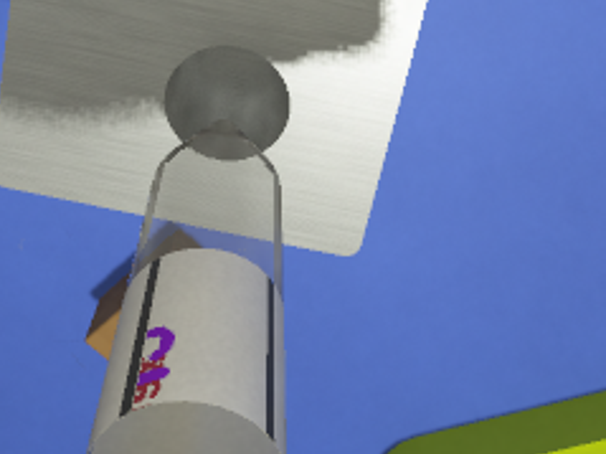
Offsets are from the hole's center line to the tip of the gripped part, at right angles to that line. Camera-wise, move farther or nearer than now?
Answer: Nearer
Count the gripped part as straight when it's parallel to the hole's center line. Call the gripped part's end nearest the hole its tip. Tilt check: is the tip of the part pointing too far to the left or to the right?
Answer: left
